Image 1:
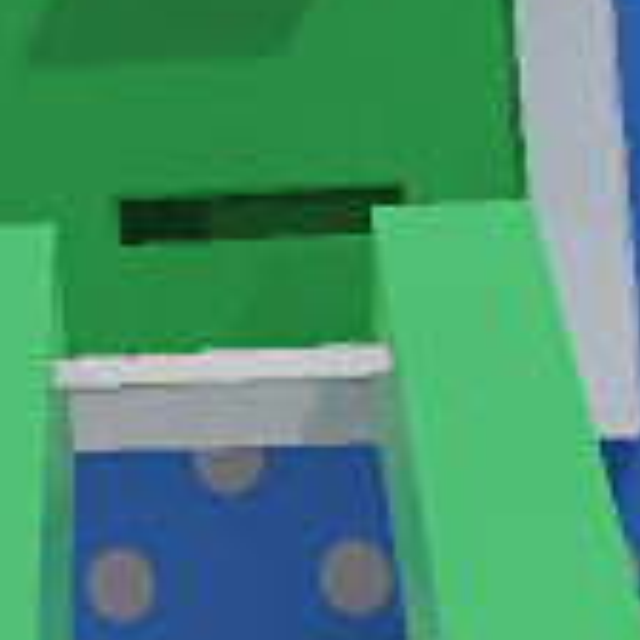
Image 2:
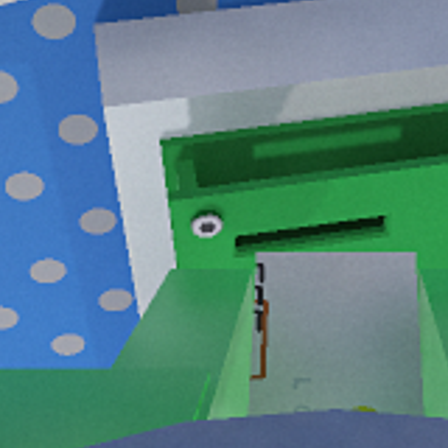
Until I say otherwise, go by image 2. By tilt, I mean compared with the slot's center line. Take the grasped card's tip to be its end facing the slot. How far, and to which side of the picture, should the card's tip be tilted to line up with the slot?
12° to the left

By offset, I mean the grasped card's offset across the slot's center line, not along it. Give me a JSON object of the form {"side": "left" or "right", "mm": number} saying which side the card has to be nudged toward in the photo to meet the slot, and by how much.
{"side": "left", "mm": 3}

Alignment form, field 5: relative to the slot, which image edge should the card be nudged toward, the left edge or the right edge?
Left edge

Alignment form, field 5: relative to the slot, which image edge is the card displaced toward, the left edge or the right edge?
Right edge

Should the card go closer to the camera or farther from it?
Farther

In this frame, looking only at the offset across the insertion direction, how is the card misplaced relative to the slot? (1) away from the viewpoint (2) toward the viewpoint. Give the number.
2
